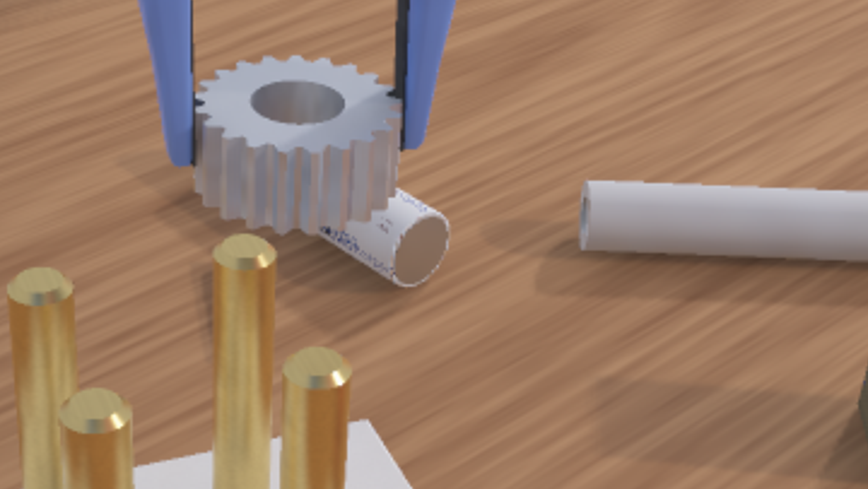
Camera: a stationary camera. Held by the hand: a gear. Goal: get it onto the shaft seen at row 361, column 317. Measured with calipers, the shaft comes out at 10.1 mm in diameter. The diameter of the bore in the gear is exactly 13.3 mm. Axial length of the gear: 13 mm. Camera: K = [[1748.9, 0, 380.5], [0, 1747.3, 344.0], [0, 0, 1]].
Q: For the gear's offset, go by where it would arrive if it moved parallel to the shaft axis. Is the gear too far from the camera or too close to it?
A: Too far from the camera, by 11.6 mm.
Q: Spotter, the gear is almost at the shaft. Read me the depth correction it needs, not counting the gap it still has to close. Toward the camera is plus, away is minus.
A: +11.6 mm
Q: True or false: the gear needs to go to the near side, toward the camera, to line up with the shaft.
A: True
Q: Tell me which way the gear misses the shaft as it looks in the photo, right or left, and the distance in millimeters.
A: Left, 4.2 millimeters
